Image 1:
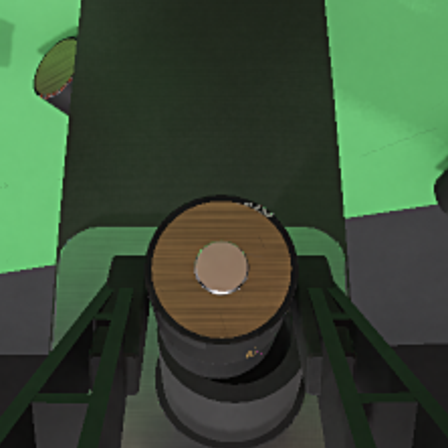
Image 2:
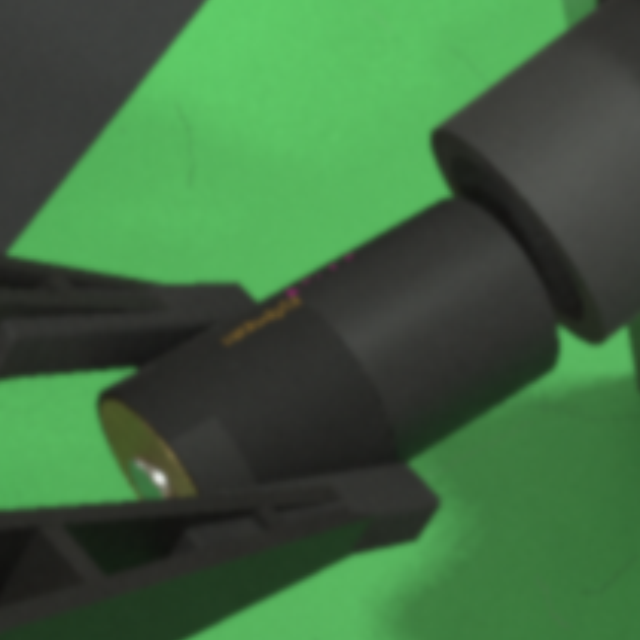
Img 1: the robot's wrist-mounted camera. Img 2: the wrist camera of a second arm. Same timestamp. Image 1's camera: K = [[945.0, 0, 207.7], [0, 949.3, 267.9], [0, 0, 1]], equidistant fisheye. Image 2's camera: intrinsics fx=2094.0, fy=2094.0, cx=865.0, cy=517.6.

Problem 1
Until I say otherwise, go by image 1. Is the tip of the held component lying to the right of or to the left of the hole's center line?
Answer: left
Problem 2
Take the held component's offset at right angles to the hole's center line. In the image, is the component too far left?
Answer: Yes
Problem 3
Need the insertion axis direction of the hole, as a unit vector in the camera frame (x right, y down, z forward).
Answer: [0.00, 0.45, 0.89]
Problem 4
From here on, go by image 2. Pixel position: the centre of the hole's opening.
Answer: [517, 239]
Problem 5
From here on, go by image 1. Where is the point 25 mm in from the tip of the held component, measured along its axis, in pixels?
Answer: [219, 297]
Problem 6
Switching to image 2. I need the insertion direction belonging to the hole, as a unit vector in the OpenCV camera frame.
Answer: [0.73, -0.63, 0.27]
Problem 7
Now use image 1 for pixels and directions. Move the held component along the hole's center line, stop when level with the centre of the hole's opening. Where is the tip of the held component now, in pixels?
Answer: [217, 331]
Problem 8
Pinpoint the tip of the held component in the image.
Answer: [218, 319]
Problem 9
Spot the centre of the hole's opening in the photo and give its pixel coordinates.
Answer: [234, 329]
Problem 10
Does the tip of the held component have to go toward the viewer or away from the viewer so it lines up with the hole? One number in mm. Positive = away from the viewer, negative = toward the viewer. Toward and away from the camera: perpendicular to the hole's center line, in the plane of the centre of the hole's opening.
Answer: 1
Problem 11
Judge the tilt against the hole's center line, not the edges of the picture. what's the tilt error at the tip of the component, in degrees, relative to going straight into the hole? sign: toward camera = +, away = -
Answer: -14°
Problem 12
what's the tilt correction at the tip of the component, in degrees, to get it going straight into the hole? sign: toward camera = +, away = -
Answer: +14°
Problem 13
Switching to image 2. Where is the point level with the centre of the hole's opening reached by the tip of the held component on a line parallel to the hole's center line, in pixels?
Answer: [535, 256]
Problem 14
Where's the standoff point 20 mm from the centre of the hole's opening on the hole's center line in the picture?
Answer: [395, 333]
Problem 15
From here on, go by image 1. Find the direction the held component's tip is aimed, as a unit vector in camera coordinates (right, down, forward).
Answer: [0.00, 0.22, 0.97]
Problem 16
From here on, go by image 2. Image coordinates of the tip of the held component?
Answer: [496, 286]
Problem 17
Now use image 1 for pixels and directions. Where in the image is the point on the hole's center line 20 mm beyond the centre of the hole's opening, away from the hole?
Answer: [236, 291]
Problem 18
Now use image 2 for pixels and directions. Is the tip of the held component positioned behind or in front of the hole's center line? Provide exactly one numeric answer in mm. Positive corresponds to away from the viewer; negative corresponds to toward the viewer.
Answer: -2
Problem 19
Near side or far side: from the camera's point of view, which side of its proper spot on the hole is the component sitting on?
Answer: Near side
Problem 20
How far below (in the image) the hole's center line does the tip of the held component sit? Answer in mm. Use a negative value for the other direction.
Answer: 3
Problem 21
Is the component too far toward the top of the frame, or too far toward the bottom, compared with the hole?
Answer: Too far toward the bottom
